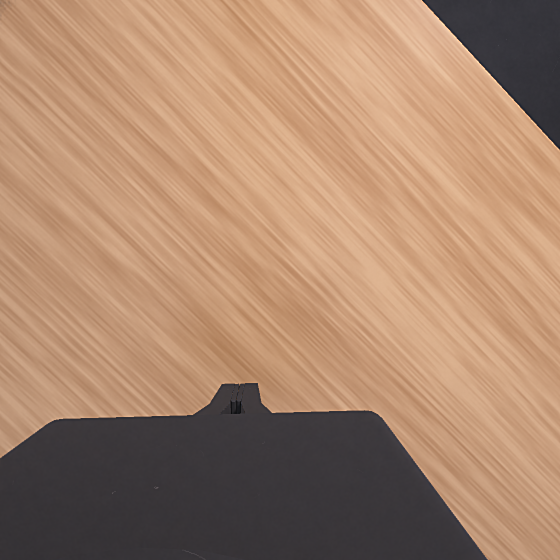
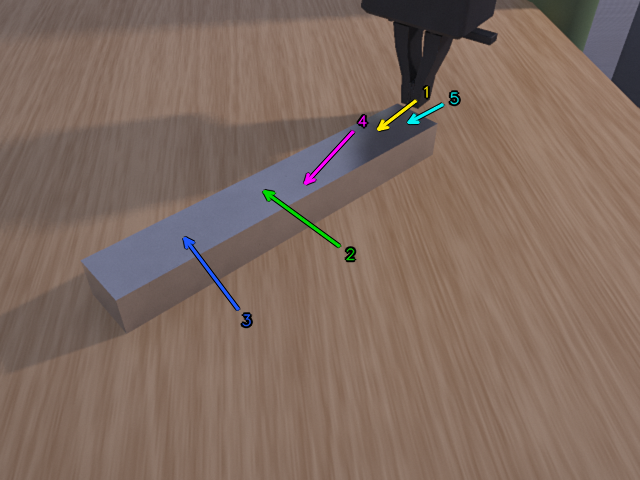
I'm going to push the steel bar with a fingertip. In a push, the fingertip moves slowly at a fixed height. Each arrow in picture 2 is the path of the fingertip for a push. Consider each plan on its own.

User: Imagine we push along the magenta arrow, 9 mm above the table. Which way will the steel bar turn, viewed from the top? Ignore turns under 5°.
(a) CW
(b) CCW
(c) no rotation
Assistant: a

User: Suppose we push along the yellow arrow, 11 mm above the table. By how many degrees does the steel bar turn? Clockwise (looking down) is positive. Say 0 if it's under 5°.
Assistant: 0

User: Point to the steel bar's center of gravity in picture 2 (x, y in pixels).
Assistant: (285, 198)

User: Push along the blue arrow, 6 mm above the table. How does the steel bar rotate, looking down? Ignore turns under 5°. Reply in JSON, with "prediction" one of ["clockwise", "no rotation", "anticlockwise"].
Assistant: {"prediction": "clockwise"}
